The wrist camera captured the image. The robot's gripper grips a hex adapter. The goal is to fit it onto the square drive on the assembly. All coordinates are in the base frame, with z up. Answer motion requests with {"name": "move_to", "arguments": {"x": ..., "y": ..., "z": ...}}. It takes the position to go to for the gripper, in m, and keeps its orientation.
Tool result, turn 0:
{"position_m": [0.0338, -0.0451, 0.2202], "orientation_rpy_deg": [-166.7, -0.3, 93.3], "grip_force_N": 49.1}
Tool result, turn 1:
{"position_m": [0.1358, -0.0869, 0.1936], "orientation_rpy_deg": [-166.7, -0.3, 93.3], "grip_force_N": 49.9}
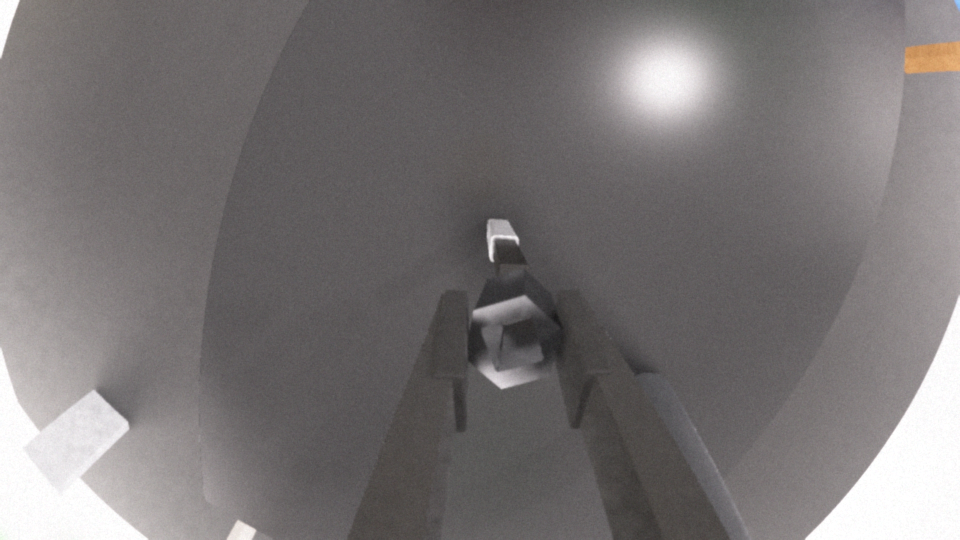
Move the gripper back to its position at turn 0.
{"name": "move_to", "arguments": {"x": 0.0338, "y": -0.0451, "z": 0.2202}}
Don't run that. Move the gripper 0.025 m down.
{"name": "move_to", "arguments": {"x": 0.1358, "y": -0.0869, "z": 0.1686}}
